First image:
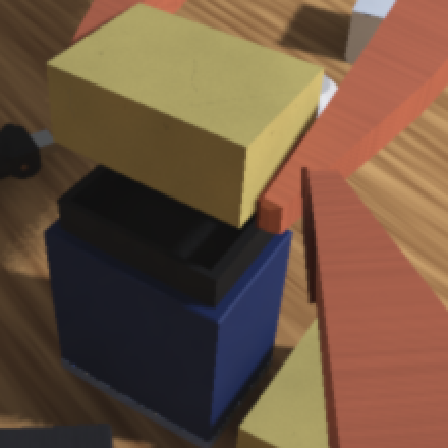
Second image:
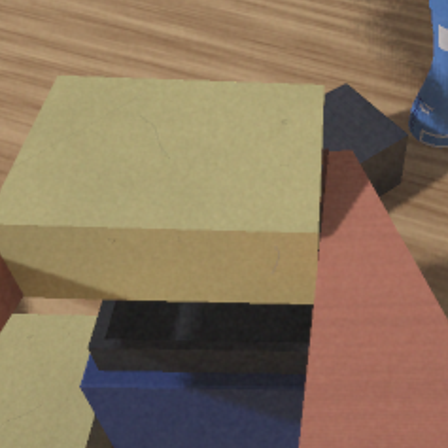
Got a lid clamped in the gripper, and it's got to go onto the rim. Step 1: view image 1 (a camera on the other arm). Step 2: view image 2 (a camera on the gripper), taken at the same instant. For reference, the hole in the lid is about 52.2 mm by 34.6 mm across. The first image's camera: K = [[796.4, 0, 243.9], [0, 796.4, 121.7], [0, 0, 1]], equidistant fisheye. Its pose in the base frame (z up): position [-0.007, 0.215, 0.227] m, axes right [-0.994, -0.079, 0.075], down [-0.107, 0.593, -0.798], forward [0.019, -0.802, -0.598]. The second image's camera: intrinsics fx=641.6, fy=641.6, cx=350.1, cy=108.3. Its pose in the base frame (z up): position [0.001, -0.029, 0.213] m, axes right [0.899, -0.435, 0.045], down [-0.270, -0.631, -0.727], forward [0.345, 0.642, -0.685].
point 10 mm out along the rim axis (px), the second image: [215, 256]
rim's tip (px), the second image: [219, 280]
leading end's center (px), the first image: [183, 143]

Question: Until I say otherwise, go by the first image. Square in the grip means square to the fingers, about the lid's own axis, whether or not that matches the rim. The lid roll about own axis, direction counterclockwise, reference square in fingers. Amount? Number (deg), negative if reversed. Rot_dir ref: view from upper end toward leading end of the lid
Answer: 0

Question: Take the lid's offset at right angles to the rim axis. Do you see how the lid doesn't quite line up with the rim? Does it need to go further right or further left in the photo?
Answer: It needs to go further left.

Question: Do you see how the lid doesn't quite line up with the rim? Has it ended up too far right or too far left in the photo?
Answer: It's ended up too far right.
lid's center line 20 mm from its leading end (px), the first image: [185, 77]
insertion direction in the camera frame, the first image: [-0.07, 0.80, 0.60]
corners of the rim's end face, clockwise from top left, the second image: [126, 219], [329, 224], [326, 352], [87, 348]
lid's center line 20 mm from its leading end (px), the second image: [177, 158]
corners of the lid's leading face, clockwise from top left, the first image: [53, 141], [139, 75], [312, 145], [239, 229]
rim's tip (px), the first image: [169, 202]
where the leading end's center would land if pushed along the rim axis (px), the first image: [181, 208]
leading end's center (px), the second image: [189, 221]

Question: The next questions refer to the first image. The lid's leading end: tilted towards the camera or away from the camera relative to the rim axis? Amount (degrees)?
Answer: 0 degrees
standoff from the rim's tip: 22.7 mm

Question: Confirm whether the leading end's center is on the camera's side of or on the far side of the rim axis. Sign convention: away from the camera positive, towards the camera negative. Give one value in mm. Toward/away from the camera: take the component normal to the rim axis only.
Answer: -2.4

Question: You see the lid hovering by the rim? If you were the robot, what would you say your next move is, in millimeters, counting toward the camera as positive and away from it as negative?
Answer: -2.4 mm

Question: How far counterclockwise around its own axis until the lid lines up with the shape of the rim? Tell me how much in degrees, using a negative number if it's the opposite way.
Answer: 0
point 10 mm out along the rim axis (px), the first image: [169, 175]

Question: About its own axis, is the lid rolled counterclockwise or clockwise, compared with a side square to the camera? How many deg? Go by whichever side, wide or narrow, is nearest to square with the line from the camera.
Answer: clockwise, 32 degrees
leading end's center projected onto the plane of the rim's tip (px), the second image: [201, 280]

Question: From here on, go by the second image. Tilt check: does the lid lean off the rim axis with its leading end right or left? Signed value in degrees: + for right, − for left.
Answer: 0
